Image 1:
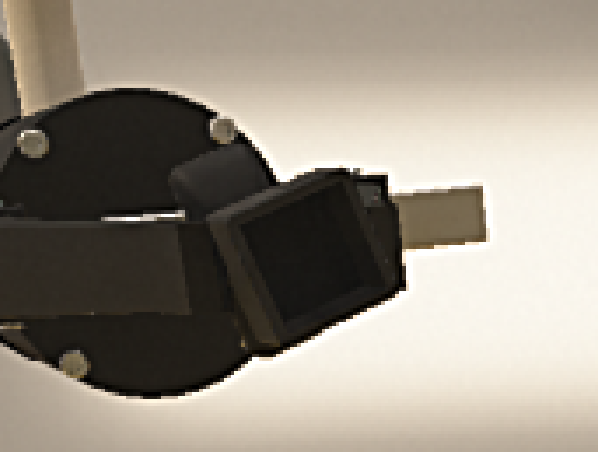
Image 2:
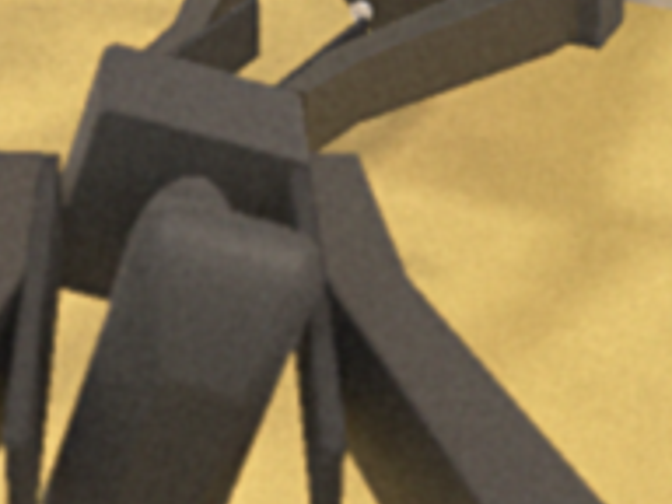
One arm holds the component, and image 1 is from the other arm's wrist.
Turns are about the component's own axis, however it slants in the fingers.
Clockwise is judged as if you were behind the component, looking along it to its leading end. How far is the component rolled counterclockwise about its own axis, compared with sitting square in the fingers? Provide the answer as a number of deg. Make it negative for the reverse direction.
-17
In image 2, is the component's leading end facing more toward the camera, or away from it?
away
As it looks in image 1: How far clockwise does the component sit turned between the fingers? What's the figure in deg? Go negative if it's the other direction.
-17
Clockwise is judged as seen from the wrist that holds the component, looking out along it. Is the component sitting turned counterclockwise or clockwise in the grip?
clockwise
